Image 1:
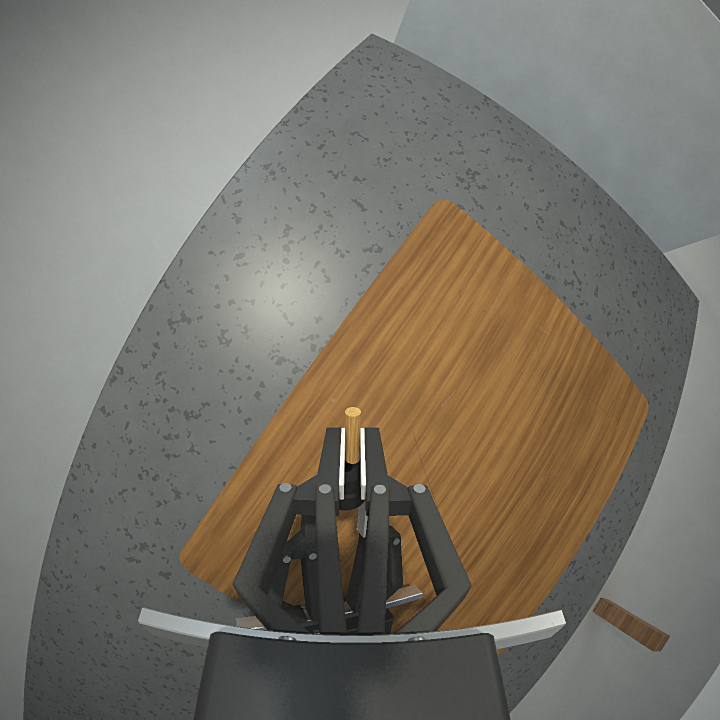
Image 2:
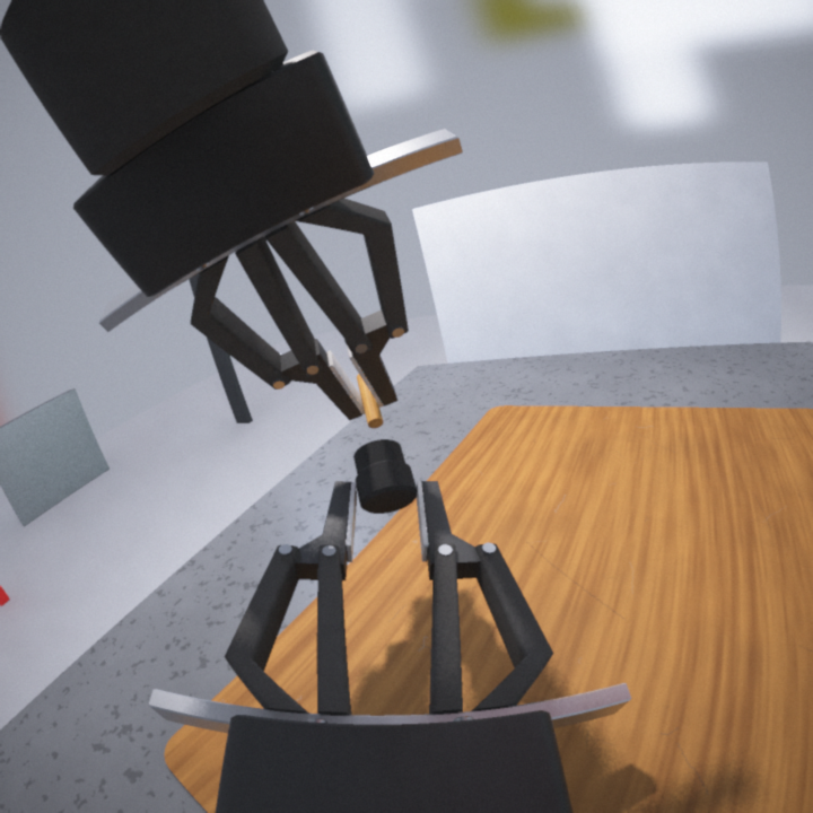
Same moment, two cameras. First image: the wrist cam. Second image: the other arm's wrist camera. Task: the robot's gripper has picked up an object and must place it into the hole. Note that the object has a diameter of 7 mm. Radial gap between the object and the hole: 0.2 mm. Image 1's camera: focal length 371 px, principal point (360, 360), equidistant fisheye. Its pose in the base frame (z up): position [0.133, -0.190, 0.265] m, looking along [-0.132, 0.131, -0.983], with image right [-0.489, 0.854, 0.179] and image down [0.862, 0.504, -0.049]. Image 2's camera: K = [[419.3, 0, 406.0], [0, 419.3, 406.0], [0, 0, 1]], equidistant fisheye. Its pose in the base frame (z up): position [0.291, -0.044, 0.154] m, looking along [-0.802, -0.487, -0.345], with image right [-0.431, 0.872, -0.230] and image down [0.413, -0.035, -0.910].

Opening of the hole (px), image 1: (345, 466)
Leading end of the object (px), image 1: (352, 458)
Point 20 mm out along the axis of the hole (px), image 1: (345, 439)
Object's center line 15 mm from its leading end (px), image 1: (352, 435)
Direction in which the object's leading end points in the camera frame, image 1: [-0.02, 0.87, 0.49]
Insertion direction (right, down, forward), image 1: [-0.03, 0.85, 0.52]
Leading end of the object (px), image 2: (375, 423)
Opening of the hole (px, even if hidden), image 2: (377, 453)
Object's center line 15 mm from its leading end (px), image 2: (369, 398)
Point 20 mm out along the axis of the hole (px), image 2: (368, 416)
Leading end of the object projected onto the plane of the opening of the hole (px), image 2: (381, 445)
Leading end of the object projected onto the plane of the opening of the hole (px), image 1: (352, 474)
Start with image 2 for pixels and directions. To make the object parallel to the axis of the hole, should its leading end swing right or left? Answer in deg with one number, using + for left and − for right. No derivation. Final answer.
0
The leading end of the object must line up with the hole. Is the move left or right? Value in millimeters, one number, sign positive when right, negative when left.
-2
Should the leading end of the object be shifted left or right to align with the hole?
Left
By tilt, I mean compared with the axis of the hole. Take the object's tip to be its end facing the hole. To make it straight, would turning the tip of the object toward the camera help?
No
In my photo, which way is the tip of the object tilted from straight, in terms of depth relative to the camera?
Toward the camera
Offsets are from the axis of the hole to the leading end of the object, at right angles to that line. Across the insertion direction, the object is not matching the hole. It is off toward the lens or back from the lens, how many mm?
Toward the lens, 6 mm.
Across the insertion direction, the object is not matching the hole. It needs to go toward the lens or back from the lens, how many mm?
Back from the lens, 6 mm.
